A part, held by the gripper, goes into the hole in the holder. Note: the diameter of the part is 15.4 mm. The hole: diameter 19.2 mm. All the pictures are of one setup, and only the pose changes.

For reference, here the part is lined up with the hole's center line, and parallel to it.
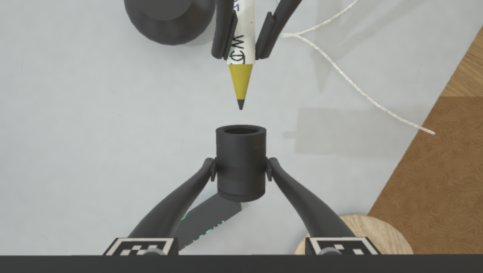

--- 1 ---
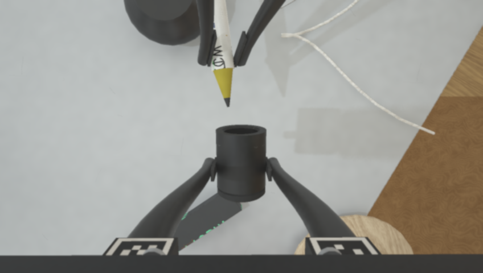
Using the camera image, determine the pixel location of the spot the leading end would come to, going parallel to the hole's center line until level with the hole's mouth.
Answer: (228, 119)

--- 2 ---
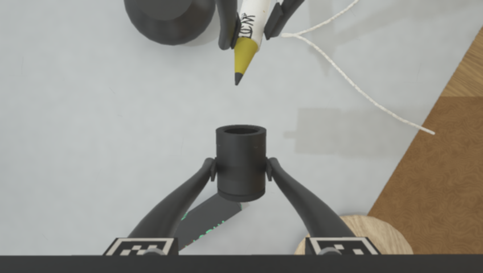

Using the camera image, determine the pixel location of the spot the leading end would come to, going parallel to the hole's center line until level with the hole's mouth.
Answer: (236, 132)

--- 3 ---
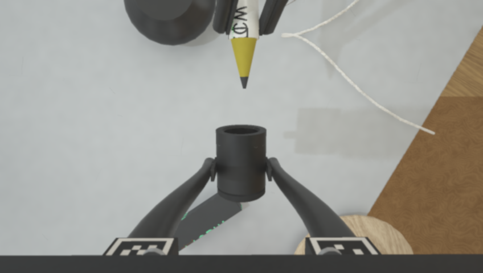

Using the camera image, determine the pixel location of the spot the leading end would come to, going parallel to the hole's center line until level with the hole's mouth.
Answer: (244, 132)

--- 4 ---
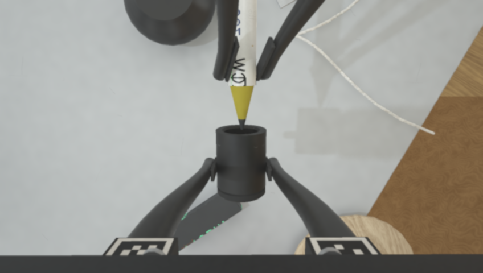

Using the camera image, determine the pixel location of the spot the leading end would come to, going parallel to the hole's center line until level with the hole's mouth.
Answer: (242, 129)

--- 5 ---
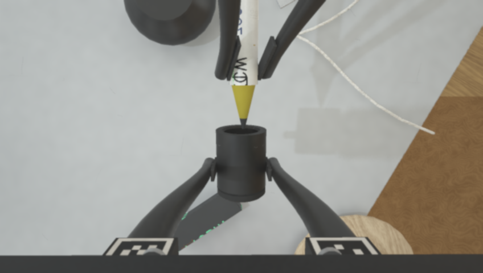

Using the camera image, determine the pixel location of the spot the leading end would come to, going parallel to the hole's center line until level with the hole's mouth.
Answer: (243, 129)

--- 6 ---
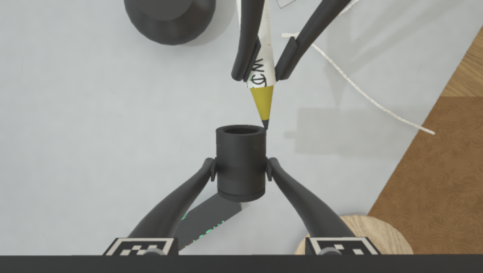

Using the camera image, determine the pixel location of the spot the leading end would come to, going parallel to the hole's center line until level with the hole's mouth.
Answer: (266, 130)

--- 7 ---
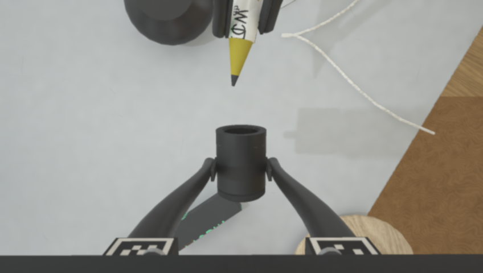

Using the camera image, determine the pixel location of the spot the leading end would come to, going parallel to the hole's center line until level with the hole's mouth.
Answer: (233, 128)
